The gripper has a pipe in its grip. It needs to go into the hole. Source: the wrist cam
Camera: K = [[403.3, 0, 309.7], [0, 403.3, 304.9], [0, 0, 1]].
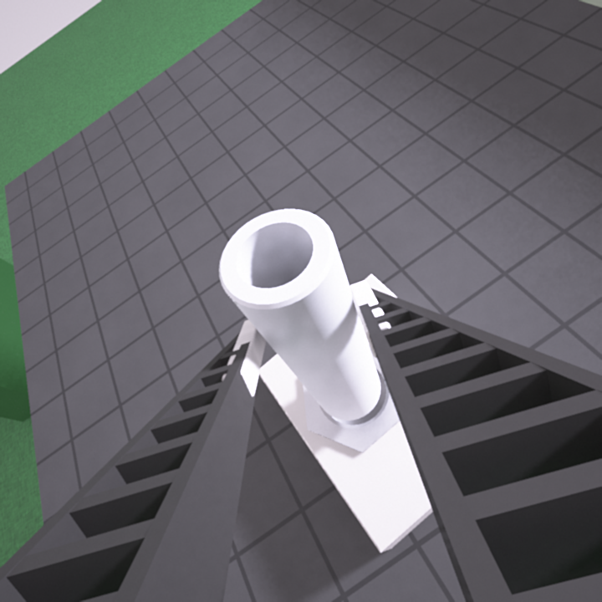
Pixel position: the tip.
(348, 388)
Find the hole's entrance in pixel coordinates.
(352, 390)
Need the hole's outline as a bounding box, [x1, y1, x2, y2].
[320, 359, 385, 424]
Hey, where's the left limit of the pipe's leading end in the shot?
(316, 390)
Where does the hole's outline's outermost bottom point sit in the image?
(354, 424)
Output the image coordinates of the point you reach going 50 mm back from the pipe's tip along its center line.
(326, 349)
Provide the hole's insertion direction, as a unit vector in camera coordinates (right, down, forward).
[0.33, 0.44, 0.83]
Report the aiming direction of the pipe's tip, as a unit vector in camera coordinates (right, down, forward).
[0.25, 0.48, 0.84]
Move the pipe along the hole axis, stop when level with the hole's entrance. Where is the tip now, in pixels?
(353, 394)
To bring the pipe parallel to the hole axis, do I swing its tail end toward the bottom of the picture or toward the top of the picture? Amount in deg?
Down, 2°
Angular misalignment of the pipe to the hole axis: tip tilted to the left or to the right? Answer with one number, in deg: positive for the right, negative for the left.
-5
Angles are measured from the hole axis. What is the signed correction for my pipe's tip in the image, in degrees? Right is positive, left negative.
5°
